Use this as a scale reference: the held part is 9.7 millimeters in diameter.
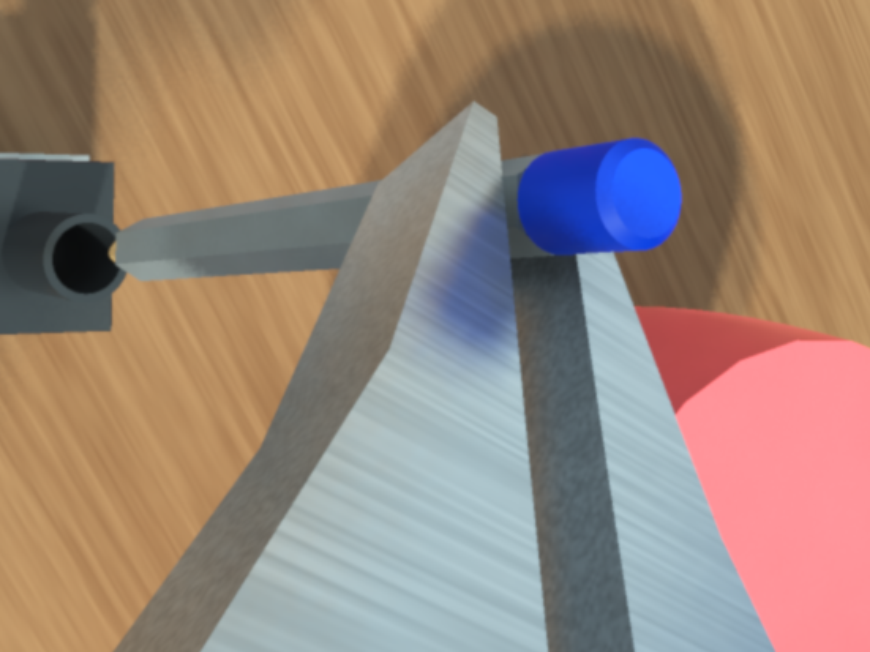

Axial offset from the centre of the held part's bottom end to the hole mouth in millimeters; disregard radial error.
13.3 mm
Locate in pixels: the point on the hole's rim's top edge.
[92, 222]
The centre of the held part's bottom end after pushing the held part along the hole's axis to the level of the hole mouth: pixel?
[84, 250]
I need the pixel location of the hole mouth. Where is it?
[87, 258]
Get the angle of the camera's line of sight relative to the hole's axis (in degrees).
18°
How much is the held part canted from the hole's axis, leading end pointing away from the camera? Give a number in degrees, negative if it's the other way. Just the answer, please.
-1
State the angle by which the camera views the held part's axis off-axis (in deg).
20°
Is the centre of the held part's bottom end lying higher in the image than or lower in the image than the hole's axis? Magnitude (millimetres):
Higher, 1.3 mm
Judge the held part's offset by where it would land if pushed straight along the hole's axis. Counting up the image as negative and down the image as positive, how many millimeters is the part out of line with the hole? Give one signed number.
-1.3 mm
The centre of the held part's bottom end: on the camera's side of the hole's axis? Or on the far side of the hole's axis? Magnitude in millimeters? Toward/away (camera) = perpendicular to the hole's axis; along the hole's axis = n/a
Camera's side, 0.7 mm
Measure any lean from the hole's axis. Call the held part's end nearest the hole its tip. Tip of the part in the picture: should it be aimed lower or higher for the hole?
higher
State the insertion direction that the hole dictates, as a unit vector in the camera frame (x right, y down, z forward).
[-0.50, 0.00, 0.86]
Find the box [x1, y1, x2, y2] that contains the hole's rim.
[52, 222, 121, 293]
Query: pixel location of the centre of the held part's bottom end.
[110, 253]
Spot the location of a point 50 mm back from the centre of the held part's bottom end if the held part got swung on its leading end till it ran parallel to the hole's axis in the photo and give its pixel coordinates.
[234, 268]
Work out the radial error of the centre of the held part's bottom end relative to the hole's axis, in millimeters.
1.4 mm
